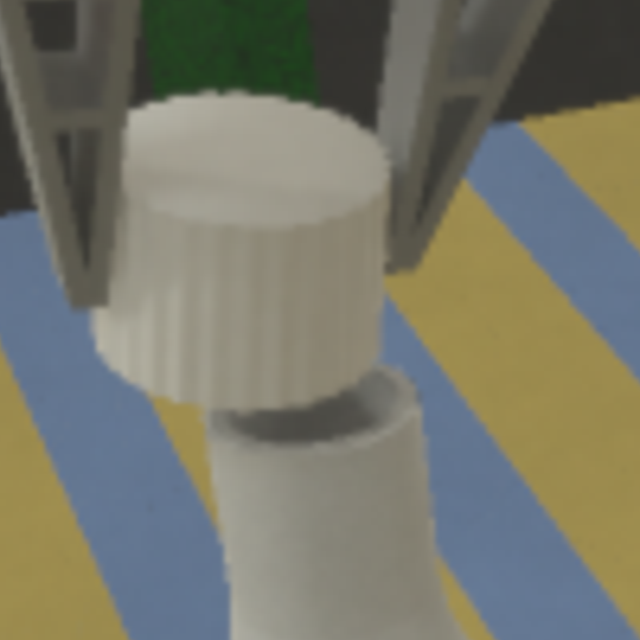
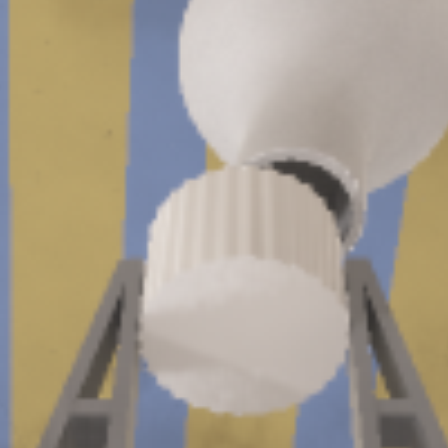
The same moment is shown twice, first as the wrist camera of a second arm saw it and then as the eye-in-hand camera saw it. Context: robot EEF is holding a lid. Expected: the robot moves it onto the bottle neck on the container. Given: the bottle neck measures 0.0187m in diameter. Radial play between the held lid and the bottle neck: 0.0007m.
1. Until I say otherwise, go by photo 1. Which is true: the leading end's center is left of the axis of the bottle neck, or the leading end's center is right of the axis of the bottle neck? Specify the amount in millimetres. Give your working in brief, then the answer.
Leading end at (238, 337), bottle neck at (311, 401)
Gap along the axis ≈ 8.0 mm
Pushed straight on, it lands at (251, 419)
Its miss has a component of 62.0 px left
Scale that way ≈ 11.75 px/mm
Offset = 62.0 / 11.75 = 5.3 mm
=> 5.3 mm left

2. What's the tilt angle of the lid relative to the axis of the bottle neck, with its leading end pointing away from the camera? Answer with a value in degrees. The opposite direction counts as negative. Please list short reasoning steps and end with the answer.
If it were straight, the lid would be seen about 64° from end-on
It's seen about 59° from end-on
Its tail end leans 64 - 59 = 5° closer to the camera, so its leading end points farther from the camera
=> +5

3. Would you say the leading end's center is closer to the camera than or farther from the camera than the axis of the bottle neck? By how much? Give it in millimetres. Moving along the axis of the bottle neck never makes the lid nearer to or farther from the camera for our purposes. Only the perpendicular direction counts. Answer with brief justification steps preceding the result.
Photo 1: leading end at (238, 337), bottle neck at (311, 401)
Photo 2: leading end at (244, 244), bottle neck at (294, 212)
Let g be the gap along the axis, d the offset away from photo 1's camera, and s the offset to the right in photo 1
s ≈ -5.3 mm
In photo 1 it looks 6.2 mm out along the axis: 0.89 g + 0.46 d + 0.01 s = 6.2
In photo 2 it looks 4.9 mm out along the axis: 0.49 g - 0.86 d + 0.12 s = 4.9
Solving: g = 8.0 mm, d = -1.9 mm
=> 1.9 mm closer

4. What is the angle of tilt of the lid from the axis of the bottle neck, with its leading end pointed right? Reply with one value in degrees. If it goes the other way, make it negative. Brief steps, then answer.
Leading end at (238, 337)
10 mm back along its center line: (242, 233)
If it were straight, that would be at (222, 229)
The difference has a component of 19.0 px right
At about 12.33 px/mm, that's 19.0 / 12.33 = 1.5 mm
Its tail end leans asin(1.5 / 10) = 9° that way, so its leading end points left
=> -9
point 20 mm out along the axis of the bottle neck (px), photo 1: (282, 191)
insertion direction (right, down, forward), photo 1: [0.01, 0.86, 0.51]
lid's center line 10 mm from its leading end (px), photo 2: (244, 297)
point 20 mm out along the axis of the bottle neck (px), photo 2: (279, 297)
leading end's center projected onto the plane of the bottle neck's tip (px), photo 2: (252, 213)

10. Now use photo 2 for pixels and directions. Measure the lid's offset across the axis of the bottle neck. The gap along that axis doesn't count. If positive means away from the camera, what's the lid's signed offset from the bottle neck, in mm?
+1.4 mm

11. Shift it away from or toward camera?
Toward
